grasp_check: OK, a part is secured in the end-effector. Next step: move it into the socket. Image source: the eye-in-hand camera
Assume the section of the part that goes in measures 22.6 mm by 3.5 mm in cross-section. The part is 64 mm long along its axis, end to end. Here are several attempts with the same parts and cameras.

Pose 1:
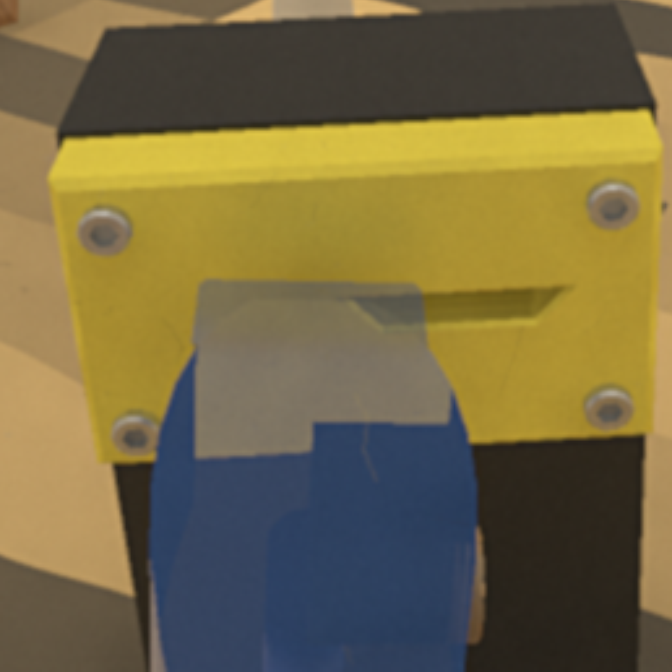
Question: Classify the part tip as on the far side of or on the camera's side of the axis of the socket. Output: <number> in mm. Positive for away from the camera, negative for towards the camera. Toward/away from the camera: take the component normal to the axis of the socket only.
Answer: -5.1
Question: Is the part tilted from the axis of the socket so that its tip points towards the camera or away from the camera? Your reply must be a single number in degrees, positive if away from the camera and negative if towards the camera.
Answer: -1

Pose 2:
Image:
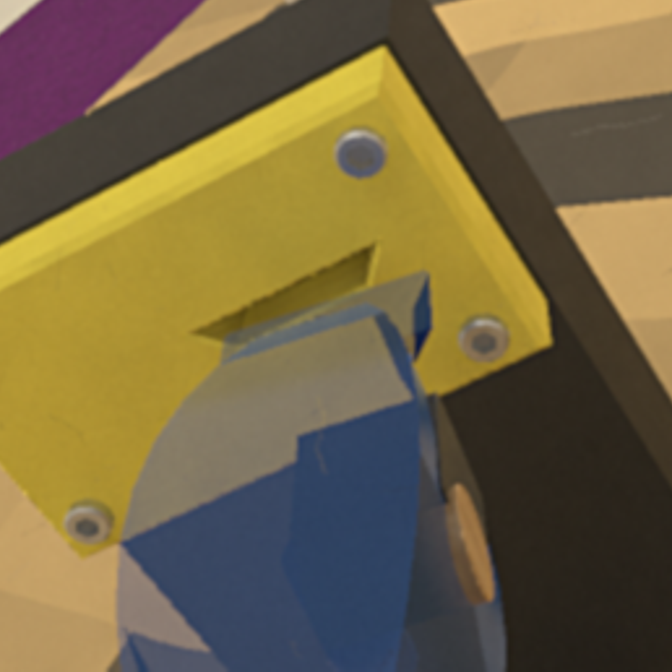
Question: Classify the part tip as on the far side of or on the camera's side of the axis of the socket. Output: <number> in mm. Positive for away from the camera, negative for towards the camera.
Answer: -3.3
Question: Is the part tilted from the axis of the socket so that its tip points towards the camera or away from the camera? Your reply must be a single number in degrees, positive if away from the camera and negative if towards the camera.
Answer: 2

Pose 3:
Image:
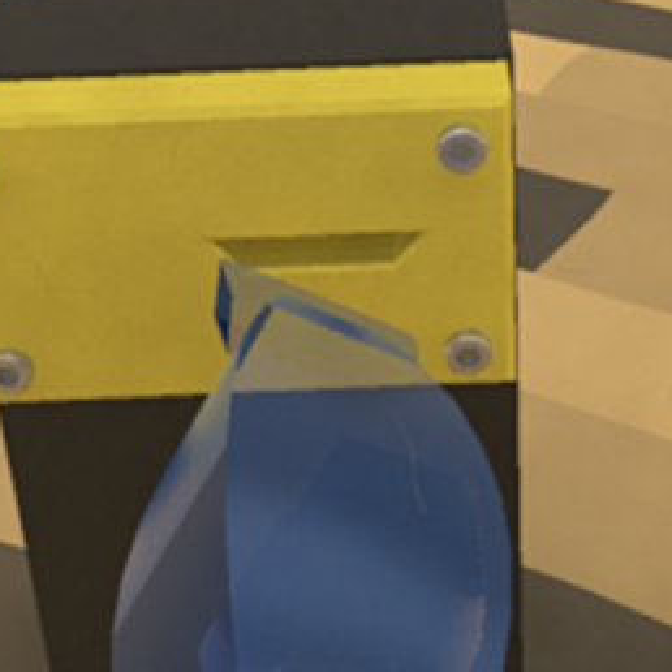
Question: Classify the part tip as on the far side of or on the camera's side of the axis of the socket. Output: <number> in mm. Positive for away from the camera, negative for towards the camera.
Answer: 0.0
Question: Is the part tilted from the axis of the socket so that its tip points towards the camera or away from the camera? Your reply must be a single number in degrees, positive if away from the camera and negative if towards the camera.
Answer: 1

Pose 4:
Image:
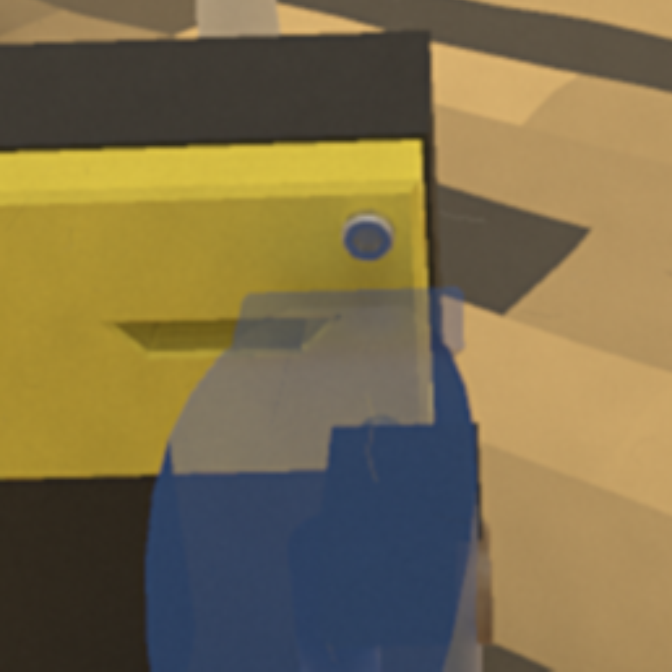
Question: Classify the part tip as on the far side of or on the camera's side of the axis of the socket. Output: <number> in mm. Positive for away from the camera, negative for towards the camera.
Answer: -8.9
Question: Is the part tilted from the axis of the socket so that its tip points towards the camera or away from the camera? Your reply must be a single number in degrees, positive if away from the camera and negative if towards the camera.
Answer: 0
